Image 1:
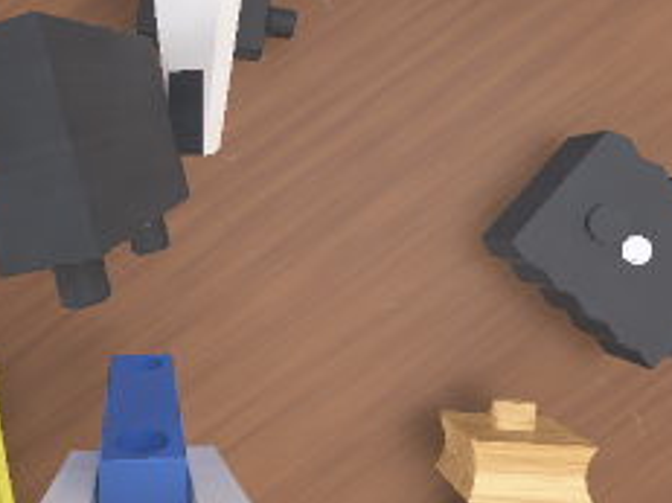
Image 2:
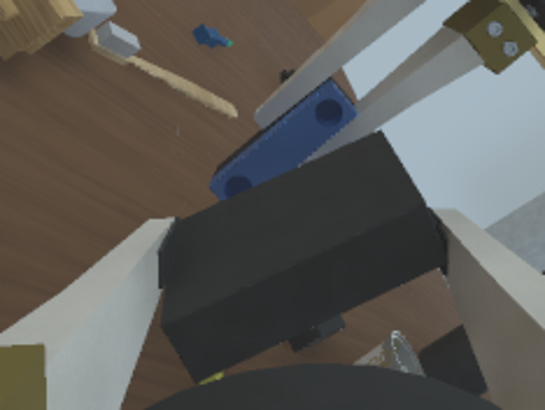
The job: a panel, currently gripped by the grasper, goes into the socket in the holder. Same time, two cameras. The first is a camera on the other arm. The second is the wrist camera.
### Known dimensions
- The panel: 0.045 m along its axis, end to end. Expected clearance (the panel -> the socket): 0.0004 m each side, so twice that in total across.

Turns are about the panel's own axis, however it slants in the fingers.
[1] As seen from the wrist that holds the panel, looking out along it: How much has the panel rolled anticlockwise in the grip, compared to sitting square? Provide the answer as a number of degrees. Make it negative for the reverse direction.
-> 21
